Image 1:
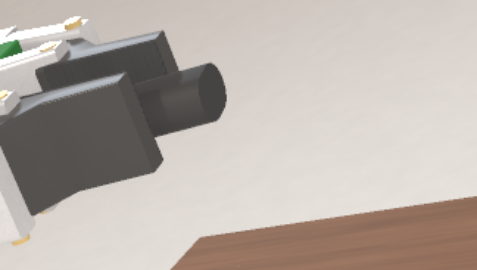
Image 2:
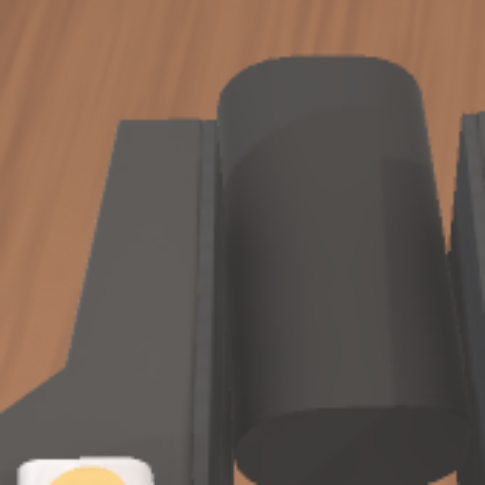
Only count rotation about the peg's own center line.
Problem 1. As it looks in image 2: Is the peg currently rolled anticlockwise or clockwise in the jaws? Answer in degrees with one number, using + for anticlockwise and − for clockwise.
-4.2
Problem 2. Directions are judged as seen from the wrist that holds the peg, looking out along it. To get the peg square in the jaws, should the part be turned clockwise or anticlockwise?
Anticlockwise
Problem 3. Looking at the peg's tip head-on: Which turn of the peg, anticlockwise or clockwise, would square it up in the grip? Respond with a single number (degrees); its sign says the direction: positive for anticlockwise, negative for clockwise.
-4.2
